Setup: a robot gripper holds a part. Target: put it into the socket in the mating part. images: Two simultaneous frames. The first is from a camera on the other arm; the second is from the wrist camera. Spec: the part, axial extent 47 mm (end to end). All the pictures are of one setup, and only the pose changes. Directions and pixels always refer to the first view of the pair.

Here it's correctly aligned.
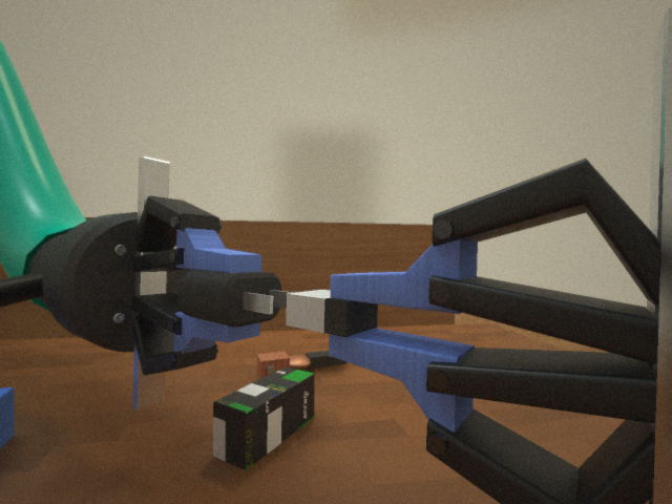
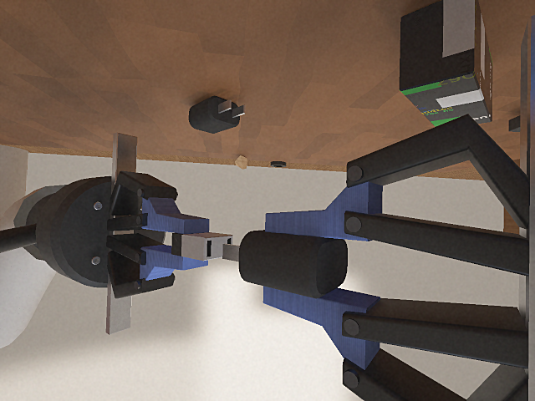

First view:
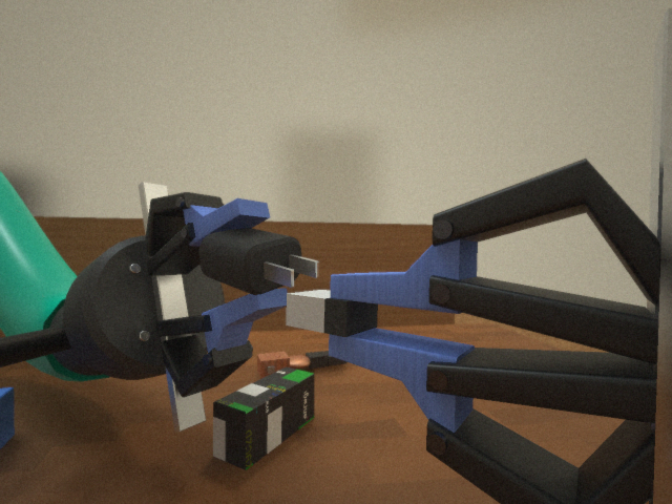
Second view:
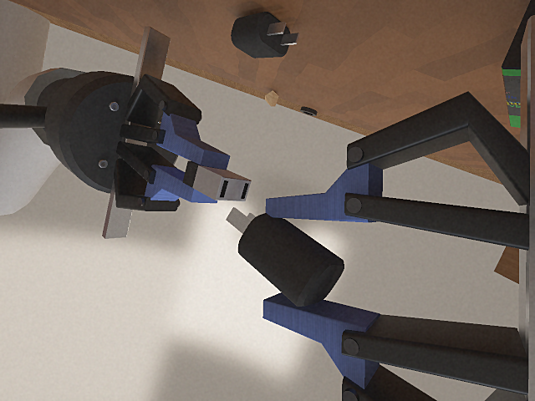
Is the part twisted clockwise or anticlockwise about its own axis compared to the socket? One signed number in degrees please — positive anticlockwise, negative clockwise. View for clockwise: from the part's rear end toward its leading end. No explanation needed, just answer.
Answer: -13

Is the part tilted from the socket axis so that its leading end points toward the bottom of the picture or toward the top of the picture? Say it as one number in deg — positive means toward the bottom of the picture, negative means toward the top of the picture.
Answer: 9

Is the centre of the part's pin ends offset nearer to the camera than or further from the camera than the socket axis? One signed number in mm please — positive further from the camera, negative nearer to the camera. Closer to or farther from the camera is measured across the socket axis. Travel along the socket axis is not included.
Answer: 2

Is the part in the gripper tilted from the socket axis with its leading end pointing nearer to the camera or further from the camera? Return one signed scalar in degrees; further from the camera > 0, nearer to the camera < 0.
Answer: 0
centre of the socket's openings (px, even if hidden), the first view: (304, 306)

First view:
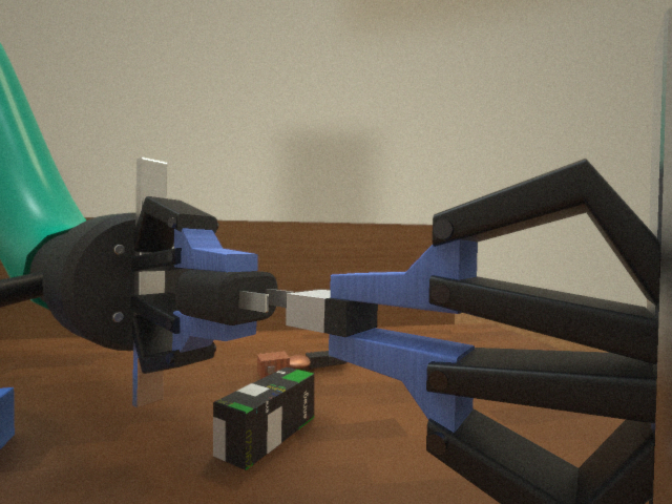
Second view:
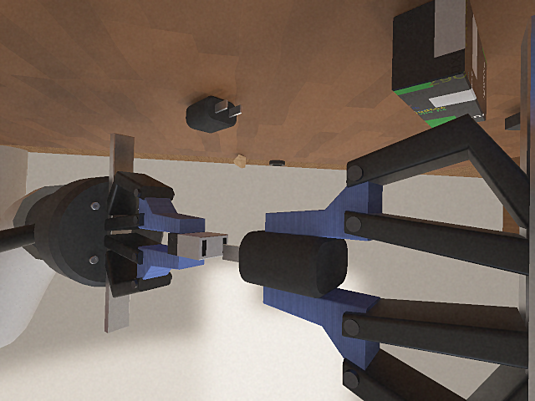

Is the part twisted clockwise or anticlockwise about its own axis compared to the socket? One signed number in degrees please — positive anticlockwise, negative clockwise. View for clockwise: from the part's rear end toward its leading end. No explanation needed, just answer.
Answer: 0

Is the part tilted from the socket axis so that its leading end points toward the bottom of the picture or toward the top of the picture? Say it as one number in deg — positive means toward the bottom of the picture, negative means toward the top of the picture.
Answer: 0

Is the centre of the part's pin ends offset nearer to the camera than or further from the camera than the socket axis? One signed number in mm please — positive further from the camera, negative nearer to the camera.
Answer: 0

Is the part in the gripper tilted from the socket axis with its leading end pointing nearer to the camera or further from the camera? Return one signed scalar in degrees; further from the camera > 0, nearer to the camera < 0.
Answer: 0
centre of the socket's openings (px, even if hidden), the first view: (304, 306)
